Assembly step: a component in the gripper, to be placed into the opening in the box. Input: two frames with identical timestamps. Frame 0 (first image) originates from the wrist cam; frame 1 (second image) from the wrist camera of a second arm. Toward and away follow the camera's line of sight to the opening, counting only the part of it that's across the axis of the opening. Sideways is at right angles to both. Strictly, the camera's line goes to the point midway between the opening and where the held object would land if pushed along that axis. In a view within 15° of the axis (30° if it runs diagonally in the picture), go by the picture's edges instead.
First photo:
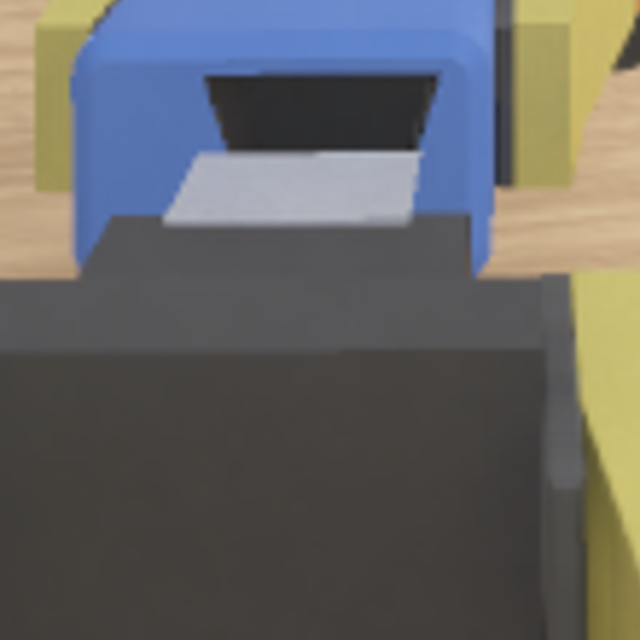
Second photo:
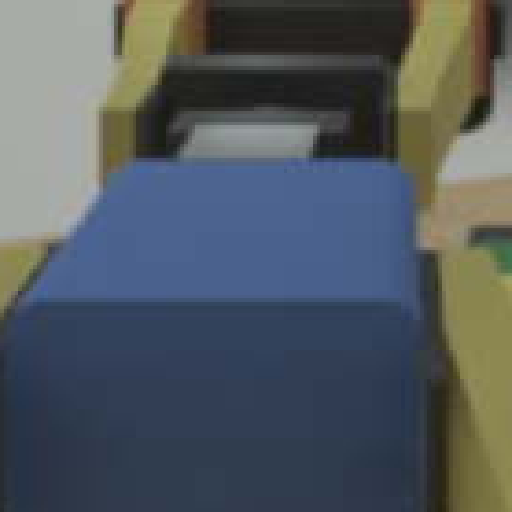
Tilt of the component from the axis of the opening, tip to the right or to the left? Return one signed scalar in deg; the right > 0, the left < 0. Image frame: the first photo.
0
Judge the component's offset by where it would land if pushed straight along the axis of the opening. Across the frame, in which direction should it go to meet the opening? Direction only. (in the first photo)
left
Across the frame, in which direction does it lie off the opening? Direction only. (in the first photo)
right
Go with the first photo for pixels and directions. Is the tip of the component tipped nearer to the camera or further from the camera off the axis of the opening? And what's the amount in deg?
0°
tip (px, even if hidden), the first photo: (310, 217)
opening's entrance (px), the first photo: (322, 149)
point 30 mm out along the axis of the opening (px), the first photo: (291, 249)
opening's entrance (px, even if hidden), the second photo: (232, 238)
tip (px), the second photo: (243, 196)
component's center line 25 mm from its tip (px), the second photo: (260, 153)
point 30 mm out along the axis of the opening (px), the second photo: (255, 176)
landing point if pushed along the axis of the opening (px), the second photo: (227, 241)
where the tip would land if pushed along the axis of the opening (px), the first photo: (329, 152)
